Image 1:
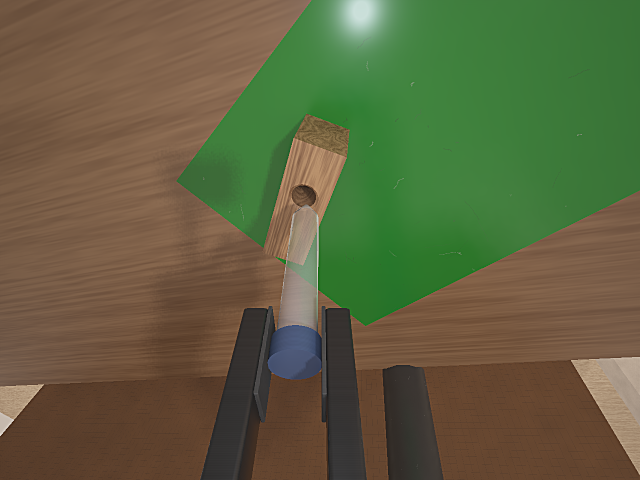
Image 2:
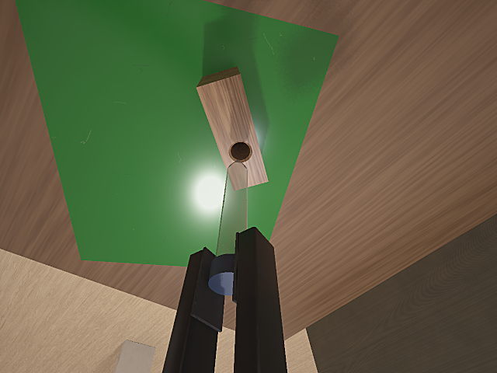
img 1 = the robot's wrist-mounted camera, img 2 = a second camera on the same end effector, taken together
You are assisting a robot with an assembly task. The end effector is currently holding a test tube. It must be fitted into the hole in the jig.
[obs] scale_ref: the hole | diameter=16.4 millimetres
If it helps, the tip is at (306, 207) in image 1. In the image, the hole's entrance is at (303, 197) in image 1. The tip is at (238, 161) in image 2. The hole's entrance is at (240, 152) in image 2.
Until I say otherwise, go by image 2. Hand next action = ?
Swing the test tube's rear end 5° to the right and 4° toward the viewer, pivoting on its tip. Move the test tube 3.0 mm to the right and 2.4 mm toward the viewer. Then push it straight in.
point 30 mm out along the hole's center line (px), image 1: (295, 223)
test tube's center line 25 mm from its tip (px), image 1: (304, 230)
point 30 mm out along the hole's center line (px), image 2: (242, 169)
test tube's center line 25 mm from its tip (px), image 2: (236, 179)
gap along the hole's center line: 12.5 mm
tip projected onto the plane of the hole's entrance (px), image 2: (237, 155)
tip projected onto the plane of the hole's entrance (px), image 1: (309, 197)

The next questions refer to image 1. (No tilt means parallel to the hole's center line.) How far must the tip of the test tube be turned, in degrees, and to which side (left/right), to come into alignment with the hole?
6 degrees, right
